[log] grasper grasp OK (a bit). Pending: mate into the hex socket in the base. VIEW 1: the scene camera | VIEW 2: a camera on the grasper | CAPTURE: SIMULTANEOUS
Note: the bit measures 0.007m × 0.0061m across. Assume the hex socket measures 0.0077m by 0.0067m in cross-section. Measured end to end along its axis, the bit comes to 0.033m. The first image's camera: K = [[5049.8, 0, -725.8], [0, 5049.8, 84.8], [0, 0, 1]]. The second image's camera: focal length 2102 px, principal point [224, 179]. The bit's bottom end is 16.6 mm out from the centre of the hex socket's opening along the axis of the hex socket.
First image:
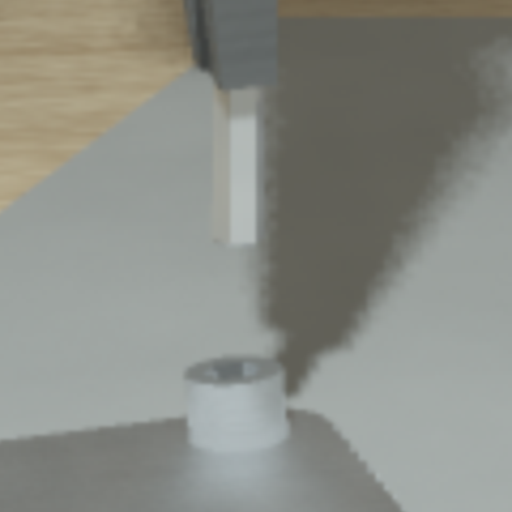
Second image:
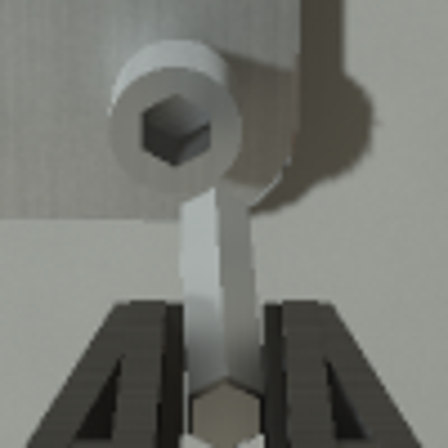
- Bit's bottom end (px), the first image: [237, 242]
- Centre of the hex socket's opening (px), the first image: [233, 370]
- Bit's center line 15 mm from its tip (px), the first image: [238, 133]
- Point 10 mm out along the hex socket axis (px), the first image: [227, 299]
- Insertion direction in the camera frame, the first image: [0.12, 0.97, 0.22]
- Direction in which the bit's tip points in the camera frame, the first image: [0.03, 0.98, 0.19]
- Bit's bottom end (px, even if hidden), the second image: [214, 220]
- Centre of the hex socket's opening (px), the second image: [175, 130]
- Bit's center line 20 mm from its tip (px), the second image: [220, 330]
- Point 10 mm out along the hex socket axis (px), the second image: [173, 165]
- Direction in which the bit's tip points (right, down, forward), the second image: [-0.03, -0.43, 0.90]
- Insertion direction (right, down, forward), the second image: [0.00, -0.34, 0.94]
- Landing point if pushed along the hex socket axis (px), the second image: [215, 158]
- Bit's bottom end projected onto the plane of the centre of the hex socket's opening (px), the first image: [247, 359]

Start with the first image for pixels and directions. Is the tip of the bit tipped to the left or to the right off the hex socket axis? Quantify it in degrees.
Left, 5 deg

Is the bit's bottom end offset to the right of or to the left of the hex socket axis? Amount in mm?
Right, 2.1 mm

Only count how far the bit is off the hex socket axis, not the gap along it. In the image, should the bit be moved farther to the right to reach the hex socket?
No

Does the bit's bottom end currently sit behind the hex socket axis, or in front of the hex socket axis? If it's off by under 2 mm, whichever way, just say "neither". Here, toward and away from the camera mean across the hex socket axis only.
Behind

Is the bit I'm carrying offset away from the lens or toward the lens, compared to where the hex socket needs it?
It's offset away from the lens.

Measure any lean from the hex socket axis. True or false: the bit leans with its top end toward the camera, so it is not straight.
False

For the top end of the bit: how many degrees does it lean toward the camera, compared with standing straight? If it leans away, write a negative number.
-3°

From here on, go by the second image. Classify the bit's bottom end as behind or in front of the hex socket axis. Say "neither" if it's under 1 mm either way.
Behind
